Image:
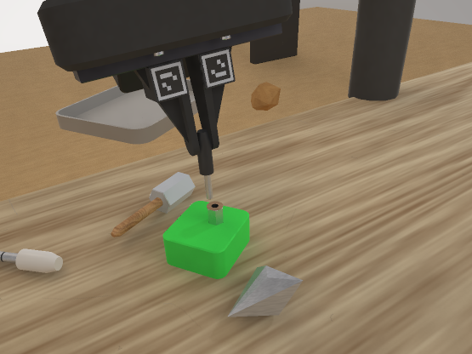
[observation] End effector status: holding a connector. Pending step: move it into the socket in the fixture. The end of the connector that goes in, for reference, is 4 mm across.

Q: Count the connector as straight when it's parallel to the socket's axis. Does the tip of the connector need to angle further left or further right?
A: Further left
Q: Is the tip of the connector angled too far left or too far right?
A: Too far right
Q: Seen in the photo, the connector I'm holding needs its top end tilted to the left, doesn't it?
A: No
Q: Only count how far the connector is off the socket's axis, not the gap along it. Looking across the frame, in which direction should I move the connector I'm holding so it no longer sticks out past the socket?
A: To the right.
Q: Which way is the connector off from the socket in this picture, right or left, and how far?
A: Left, 3 mm
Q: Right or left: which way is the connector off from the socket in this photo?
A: It's off to the left.
